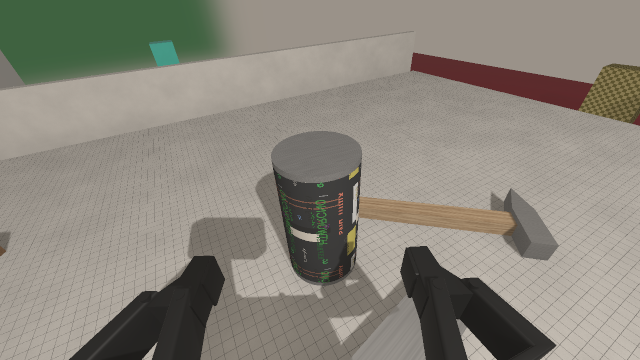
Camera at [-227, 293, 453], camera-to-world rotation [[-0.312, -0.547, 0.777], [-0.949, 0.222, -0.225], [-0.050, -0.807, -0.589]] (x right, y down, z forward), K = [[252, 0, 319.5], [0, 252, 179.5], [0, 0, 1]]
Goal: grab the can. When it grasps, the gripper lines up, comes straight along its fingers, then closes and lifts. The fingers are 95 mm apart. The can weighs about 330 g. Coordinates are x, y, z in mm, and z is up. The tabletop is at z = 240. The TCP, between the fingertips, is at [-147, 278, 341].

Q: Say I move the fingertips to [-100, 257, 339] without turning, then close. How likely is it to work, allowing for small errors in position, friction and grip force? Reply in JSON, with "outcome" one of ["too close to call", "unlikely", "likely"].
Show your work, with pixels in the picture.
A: Open fingertips: [252, 204] and [389, 197]
Their height above the table: 99 mm
Way in: clear.
The fingers overlap it by 3 mm from their tips.
They only catch its edge, so the first finger pushes it aside.
Answer: {"outcome": "unlikely"}

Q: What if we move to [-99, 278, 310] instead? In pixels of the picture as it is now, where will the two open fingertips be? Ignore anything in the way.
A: [231, 239] and [359, 234]

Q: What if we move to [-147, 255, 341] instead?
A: [264, 254] and [440, 247]
